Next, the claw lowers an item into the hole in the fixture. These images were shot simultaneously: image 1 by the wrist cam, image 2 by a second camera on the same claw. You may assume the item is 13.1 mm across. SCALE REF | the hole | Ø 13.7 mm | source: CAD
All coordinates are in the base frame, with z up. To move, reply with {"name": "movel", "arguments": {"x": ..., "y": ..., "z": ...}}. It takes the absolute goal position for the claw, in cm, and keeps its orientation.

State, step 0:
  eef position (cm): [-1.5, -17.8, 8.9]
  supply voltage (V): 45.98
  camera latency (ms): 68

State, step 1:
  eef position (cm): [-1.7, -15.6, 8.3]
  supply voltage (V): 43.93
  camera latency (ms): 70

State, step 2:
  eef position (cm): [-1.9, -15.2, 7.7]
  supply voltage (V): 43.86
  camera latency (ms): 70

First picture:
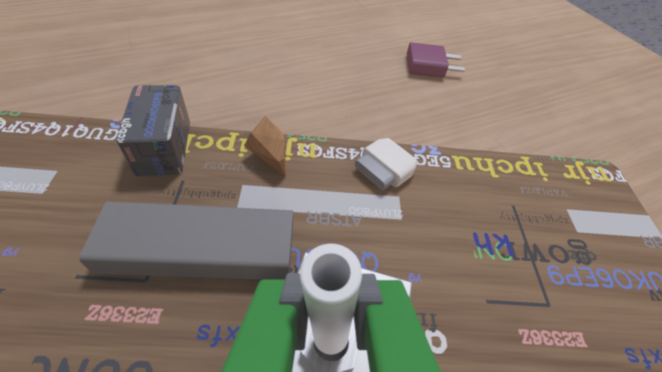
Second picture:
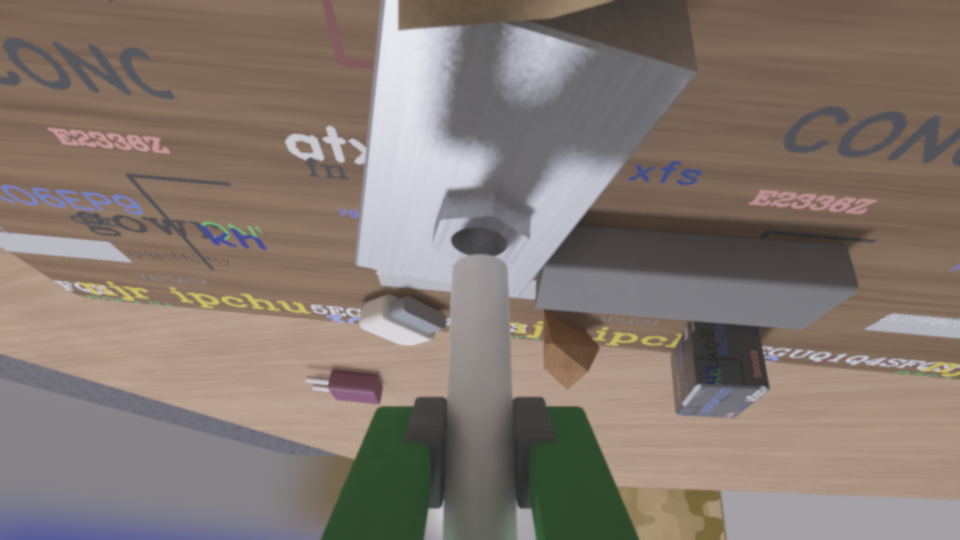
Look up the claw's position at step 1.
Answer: [-1.7, -15.6, 8.3]

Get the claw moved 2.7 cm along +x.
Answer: {"name": "movel", "arguments": {"x": 0.8, "y": -15.2, "z": 7.7}}
